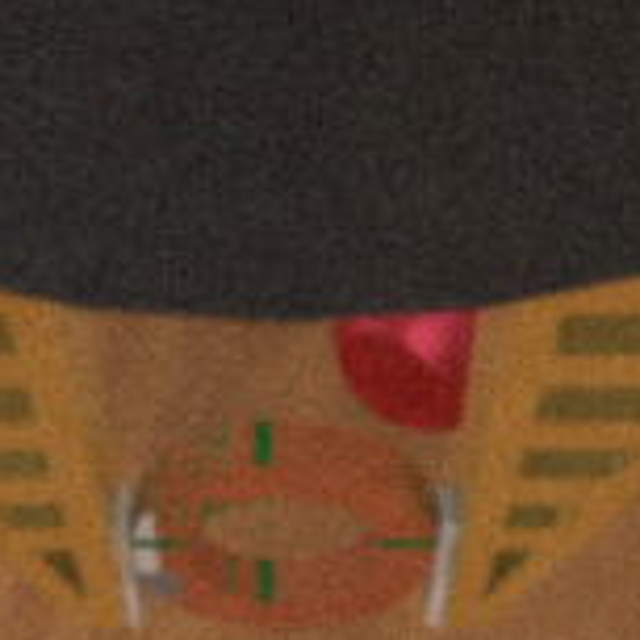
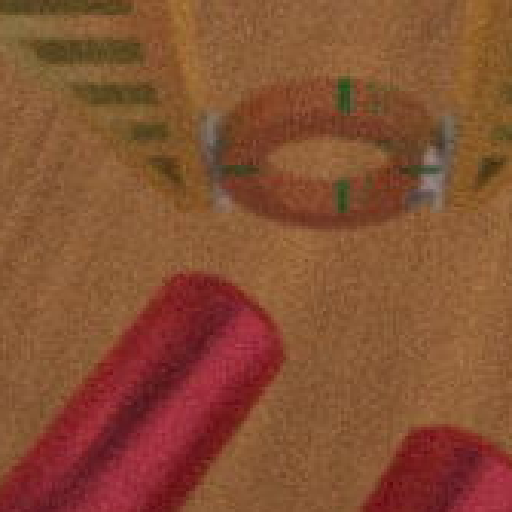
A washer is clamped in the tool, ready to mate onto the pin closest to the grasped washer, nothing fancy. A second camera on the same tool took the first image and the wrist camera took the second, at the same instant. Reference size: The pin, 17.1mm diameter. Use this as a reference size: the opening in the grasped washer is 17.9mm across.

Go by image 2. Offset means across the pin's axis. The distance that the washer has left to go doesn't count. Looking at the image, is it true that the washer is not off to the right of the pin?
Yes
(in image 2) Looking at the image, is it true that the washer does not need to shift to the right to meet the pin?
No
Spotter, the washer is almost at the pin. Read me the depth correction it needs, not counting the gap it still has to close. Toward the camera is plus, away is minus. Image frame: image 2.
-2.2 mm
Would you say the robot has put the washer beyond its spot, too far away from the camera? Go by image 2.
No
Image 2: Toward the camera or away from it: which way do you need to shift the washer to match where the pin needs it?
Away
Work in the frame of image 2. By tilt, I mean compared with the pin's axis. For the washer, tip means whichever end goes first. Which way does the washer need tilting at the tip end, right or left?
Left
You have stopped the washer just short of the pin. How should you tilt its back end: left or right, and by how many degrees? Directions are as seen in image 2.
Right, 31°
